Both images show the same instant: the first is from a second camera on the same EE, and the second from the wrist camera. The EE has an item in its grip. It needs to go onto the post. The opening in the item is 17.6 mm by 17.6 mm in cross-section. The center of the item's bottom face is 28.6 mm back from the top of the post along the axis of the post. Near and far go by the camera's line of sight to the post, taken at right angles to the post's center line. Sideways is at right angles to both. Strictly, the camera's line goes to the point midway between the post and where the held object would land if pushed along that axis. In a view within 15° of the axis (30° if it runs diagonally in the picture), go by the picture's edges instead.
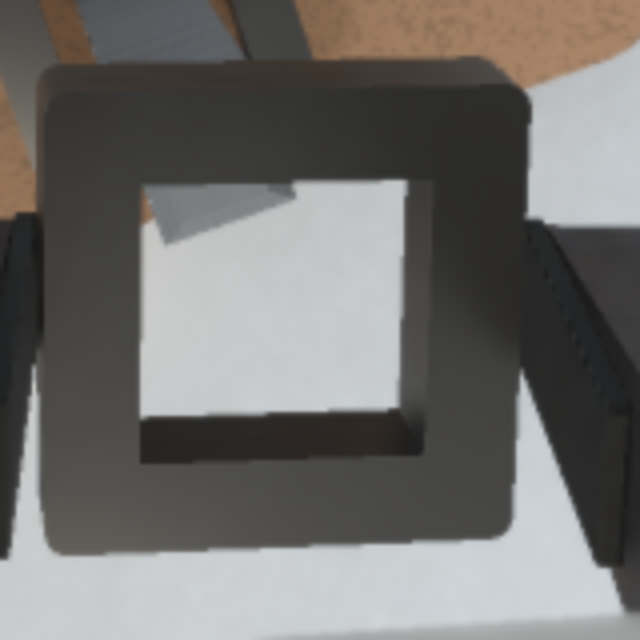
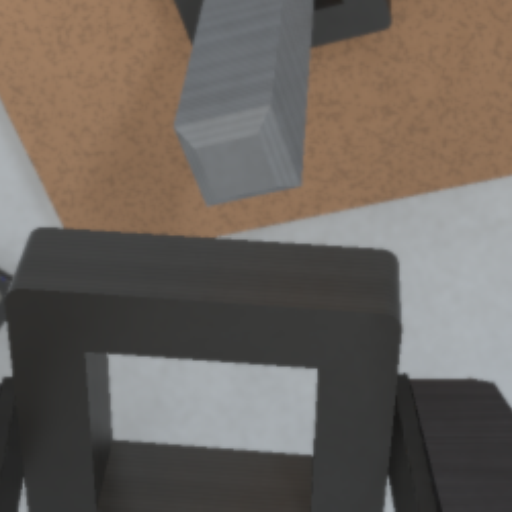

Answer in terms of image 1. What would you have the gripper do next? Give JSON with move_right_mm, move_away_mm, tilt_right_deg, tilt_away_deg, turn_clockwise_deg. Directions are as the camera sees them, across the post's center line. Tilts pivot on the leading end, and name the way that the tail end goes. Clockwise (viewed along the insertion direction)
{"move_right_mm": 0.3, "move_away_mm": 0.5, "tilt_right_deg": 0, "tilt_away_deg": 0, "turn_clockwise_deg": -19}

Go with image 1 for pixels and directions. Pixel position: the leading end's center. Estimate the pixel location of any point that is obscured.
(266, 282)

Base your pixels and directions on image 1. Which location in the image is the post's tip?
(212, 166)

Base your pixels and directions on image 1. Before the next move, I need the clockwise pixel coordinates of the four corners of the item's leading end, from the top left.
(36, 63), (500, 55), (482, 489), (36, 505)

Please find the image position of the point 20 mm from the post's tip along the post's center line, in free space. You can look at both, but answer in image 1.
(252, 246)

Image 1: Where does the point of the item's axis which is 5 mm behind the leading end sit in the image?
(279, 309)

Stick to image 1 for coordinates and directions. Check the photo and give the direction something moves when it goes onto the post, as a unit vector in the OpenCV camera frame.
[-0.10, -0.20, 0.97]

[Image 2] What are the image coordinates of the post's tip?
(236, 168)

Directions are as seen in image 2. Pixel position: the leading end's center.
(212, 373)

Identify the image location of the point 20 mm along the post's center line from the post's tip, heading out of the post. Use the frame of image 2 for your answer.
(216, 298)

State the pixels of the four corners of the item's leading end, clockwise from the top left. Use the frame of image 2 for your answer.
(27, 223), (400, 247), (375, 506), (52, 480)

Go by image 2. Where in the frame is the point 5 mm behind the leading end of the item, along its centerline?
(205, 419)

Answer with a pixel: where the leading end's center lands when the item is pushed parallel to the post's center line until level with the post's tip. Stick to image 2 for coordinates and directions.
(240, 171)

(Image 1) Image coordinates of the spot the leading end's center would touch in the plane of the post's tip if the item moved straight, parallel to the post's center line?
(206, 161)
